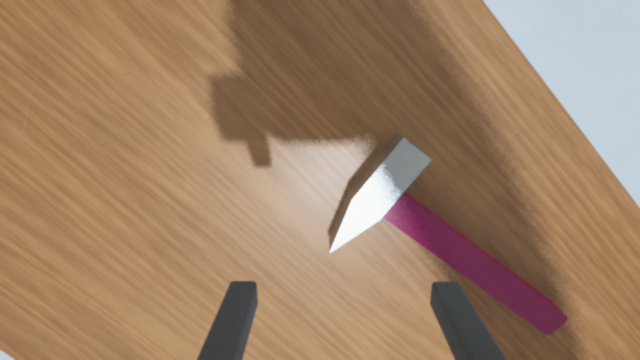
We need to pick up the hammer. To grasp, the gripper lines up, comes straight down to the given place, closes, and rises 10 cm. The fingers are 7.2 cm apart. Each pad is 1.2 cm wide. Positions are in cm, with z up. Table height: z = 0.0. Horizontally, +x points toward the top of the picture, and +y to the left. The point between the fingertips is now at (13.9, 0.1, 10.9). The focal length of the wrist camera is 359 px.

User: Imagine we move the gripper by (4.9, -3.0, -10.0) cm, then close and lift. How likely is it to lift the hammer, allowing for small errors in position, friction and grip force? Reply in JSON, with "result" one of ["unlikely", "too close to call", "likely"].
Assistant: {"result": "unlikely"}

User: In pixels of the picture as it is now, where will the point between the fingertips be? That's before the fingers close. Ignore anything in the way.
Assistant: (383, 134)
